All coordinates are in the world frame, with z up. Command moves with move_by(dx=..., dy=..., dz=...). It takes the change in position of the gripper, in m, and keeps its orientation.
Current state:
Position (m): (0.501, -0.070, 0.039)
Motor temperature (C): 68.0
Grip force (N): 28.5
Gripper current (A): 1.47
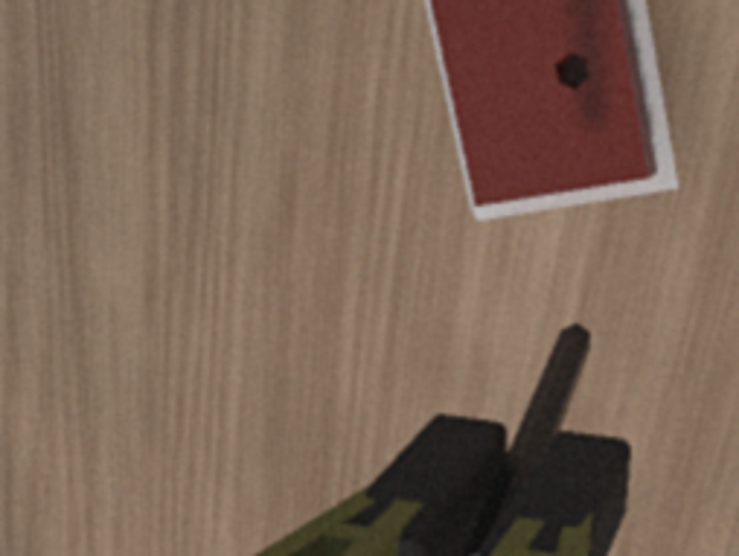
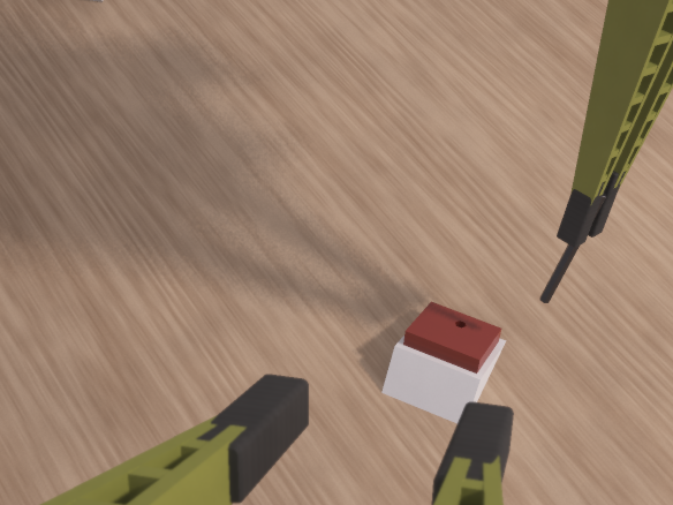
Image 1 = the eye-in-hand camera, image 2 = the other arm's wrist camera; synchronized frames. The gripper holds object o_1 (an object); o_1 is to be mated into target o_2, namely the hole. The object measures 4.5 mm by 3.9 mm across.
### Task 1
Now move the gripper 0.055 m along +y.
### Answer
move_by(dx=0.000, dy=0.055, dz=0.000)
